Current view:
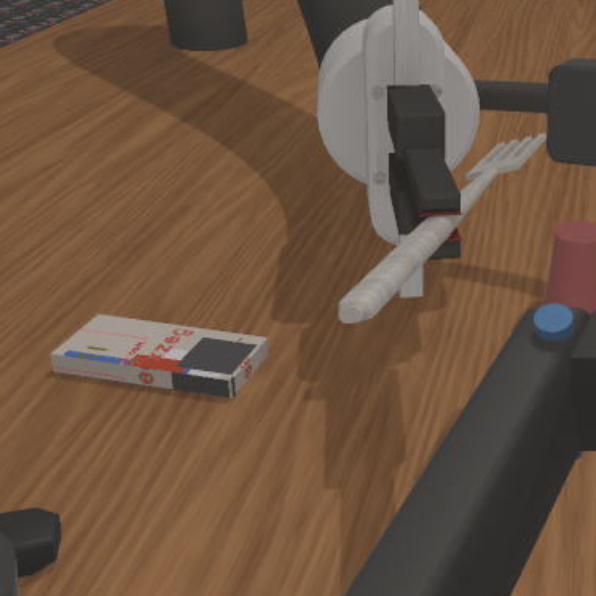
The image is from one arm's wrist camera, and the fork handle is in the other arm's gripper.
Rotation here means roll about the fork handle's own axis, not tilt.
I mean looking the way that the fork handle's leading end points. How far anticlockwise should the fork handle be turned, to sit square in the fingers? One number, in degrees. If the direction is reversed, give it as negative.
17

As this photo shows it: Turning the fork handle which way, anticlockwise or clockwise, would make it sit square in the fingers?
clockwise
